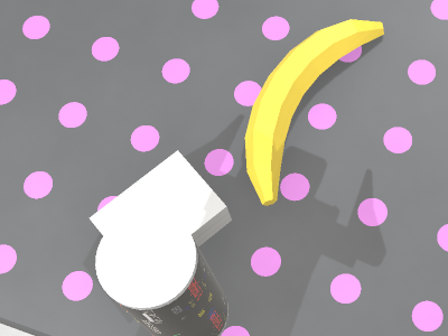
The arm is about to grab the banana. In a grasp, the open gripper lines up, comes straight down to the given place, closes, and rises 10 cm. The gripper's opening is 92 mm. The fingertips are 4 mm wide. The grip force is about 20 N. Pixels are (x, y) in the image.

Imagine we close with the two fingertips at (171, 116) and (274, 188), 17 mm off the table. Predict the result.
A finger catches its edge, and pushes it aside.
